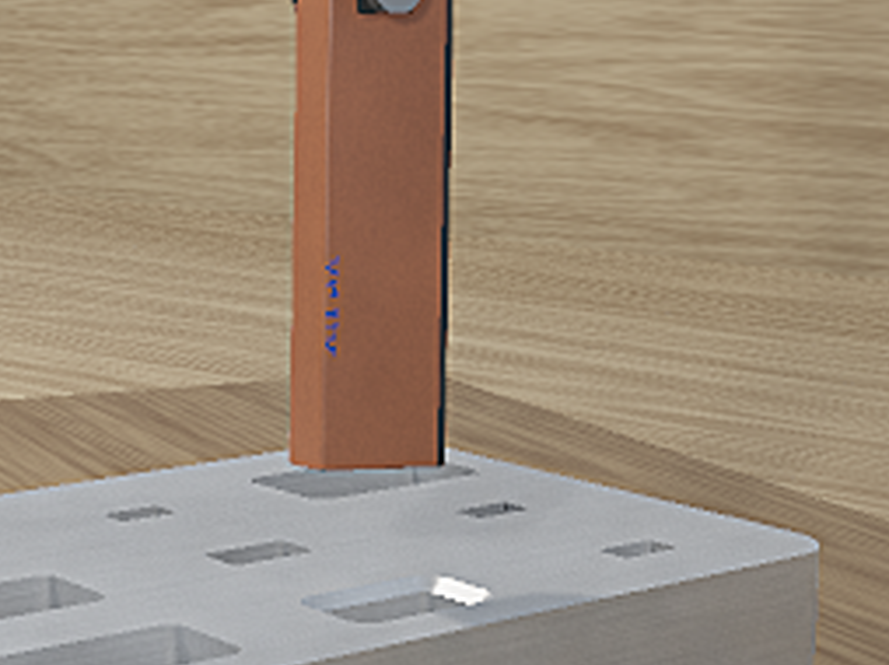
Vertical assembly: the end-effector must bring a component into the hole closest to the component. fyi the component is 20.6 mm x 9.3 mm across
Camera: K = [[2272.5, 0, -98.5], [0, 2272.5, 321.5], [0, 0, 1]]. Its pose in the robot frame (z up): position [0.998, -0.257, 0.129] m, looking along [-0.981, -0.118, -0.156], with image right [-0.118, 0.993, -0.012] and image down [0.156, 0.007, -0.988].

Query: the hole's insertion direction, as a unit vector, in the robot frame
[0.00, 0.00, -1.00]
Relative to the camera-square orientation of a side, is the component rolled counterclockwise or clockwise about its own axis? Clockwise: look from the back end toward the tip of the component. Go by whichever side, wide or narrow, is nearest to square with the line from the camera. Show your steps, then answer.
Across its tip, its midline runs from (303, 467) to (428, 463)
Square to the camera, that would run from (293, 463) to (441, 467)
So it's rolled about 32° counterclockwise
Answer: counterclockwise
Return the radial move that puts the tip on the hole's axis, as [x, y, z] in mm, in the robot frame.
[1.7, 4.5, 0.0]
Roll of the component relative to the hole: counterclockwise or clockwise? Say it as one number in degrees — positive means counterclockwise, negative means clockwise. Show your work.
Across its tip, its midline runs from (303, 467) to (428, 463)
Matched to the hole, that would run from (311, 469) to (420, 462)
So it's rolled about 10° clockwise
Answer: -10
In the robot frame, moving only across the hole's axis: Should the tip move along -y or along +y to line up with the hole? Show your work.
Move right ≈ 4.6 mm, along [0.09, 1.00, 0.00]
Move to the far side ≈ -1.3 mm, along [-1.00, 0.09, 0.00]
y: 4.6 × 1.0 + -1.3 × 0.09 = 4.5 mm
Answer: +y
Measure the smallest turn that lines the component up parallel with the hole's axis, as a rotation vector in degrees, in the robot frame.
[0, 7, 0]
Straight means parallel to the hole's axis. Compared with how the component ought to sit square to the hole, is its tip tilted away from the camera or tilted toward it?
Toward it
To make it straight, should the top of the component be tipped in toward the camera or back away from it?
It should be tipped 7 degrees in toward the camera.
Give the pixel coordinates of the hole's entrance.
(397, 598)
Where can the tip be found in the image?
(366, 465)
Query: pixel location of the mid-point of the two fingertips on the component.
(353, 11)
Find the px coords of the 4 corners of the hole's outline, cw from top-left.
(308, 601), (427, 577), (484, 595), (364, 620)
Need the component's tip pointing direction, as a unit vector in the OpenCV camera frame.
[-0.01, 1.00, 0.04]
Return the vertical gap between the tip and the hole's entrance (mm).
18.9
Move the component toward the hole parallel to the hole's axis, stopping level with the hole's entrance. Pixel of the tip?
(364, 594)
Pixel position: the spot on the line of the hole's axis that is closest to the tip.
(400, 468)
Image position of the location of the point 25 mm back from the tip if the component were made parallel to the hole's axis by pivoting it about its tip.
(370, 292)
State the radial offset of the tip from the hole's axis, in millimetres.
4.8
